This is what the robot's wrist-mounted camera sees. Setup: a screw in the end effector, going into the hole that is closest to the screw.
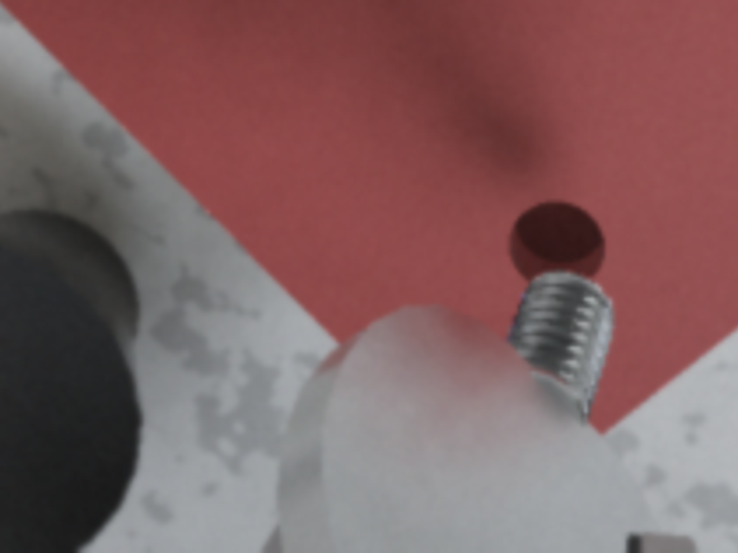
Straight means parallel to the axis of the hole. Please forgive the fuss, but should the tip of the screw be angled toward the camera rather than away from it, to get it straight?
No
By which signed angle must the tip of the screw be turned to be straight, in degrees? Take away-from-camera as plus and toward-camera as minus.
+11°
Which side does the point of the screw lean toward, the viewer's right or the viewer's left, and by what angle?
The viewer's right, 9°
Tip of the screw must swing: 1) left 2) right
1
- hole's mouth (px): (556, 246)
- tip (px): (569, 307)
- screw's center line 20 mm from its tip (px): (497, 525)
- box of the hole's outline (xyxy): [508, 201, 605, 291]
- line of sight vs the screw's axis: 45 degrees
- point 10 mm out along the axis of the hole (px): (547, 314)
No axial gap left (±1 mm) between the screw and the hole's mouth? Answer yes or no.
no
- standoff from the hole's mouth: 10.5 mm
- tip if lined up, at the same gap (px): (546, 318)
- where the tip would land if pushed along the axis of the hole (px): (577, 236)
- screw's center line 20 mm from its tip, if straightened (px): (548, 491)
